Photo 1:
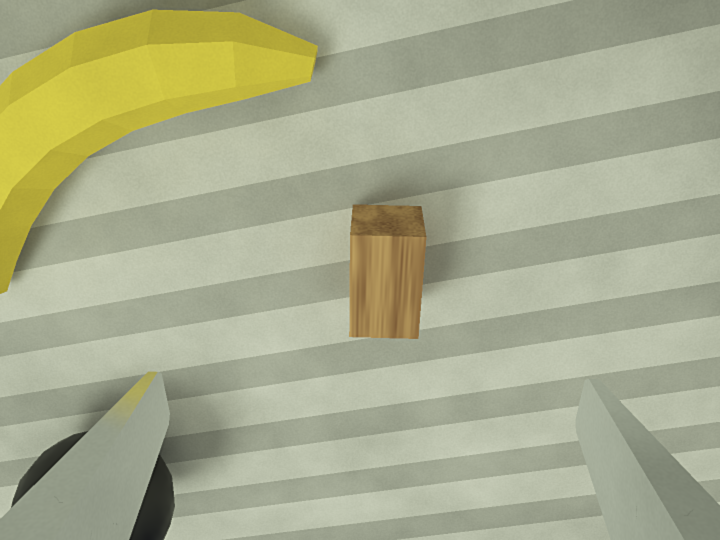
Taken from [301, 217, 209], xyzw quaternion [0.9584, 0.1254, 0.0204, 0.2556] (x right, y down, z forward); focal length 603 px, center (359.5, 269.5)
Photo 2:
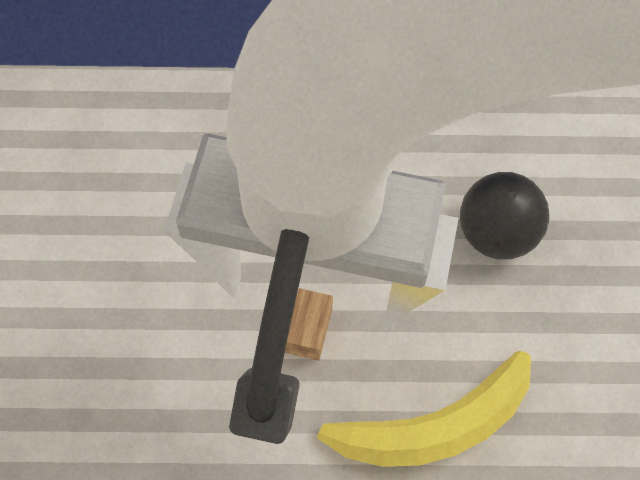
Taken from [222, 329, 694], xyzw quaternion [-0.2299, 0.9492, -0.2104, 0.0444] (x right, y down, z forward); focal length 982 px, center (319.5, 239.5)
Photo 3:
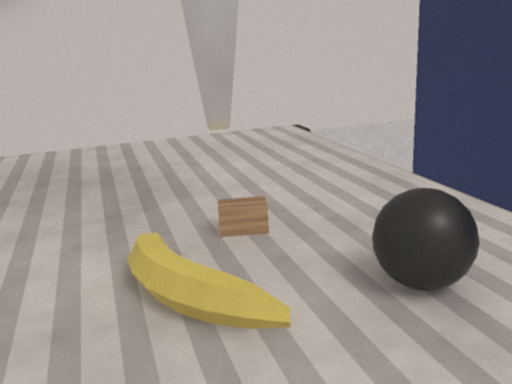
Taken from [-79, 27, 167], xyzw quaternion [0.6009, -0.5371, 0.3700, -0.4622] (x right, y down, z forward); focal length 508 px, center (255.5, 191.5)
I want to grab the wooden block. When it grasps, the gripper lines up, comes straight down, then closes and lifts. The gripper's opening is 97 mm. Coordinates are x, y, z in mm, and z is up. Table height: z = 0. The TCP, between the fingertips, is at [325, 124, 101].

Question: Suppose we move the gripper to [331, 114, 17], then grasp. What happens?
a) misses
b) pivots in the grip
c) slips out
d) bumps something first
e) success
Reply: e

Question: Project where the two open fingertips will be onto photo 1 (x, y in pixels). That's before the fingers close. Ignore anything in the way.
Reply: [249, 262] and [515, 265]

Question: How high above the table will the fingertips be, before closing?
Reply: 17 mm
